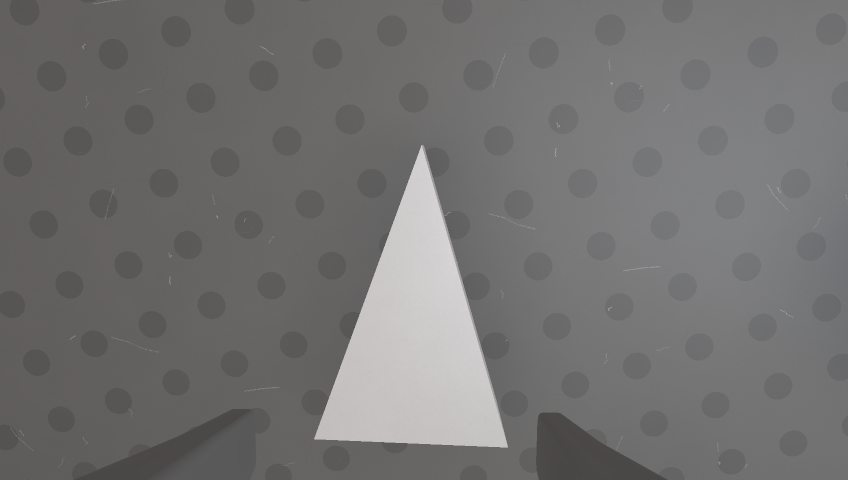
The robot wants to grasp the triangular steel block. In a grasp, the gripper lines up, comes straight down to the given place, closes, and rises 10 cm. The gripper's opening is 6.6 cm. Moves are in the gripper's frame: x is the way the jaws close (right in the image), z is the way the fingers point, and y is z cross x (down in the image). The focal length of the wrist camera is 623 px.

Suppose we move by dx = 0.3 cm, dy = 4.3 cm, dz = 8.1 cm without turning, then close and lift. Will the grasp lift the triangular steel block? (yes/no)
no

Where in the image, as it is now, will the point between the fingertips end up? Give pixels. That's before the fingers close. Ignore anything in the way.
(416, 449)
